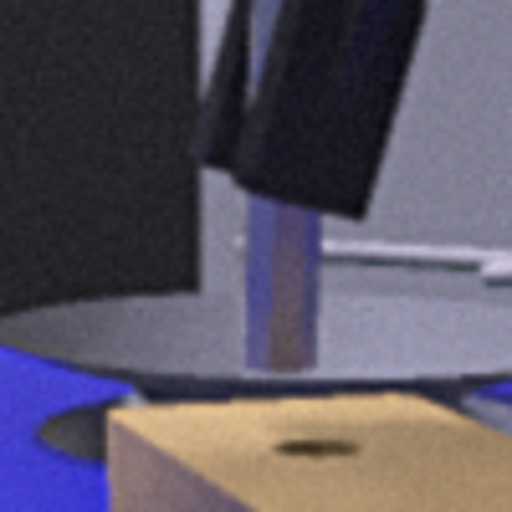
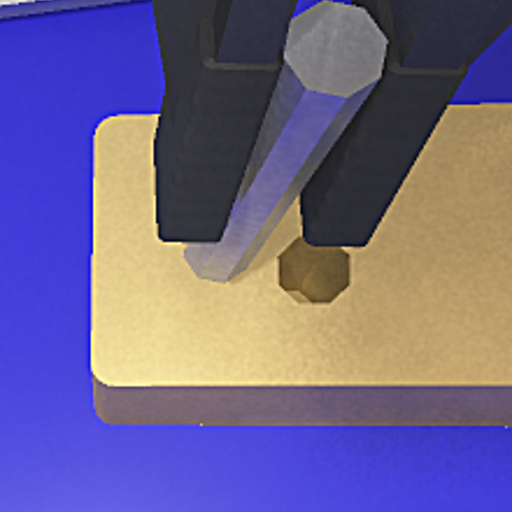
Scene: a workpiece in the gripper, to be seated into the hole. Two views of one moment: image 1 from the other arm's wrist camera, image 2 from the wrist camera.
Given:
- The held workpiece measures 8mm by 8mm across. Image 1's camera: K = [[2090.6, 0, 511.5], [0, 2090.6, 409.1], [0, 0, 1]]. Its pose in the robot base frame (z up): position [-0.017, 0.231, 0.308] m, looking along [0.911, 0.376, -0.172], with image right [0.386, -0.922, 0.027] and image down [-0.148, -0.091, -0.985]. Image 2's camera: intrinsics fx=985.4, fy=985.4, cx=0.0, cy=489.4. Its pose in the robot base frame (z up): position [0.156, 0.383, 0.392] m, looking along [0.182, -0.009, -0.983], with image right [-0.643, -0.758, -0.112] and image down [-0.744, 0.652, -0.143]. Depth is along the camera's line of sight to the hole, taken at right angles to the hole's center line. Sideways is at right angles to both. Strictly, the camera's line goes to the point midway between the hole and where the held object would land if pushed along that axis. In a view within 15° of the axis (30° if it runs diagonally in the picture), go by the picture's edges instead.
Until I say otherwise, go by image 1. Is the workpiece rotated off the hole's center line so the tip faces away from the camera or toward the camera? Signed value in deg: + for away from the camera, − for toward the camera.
6.3
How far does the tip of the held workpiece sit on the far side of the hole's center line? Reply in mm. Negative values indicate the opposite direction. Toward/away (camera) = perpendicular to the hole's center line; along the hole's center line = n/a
12.4
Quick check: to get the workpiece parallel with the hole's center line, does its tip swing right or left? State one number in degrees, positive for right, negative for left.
1.9
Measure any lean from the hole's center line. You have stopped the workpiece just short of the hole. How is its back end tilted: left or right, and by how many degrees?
Right, 1.9°
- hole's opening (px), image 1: (317, 448)
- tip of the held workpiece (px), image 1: (277, 364)
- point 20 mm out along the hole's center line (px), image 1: (319, 257)
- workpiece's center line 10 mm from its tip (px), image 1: (281, 275)
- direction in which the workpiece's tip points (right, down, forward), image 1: [-0.07, 0.96, 0.28]
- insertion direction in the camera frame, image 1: [-0.03, 0.98, 0.17]
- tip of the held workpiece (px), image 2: (216, 250)
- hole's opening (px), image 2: (313, 270)
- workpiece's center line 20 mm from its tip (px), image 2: (259, 178)
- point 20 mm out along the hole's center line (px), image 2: (350, 204)
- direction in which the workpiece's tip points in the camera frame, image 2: [0.00, 0.13, 0.99]
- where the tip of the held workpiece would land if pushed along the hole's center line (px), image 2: (211, 270)
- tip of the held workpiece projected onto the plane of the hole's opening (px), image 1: (277, 426)
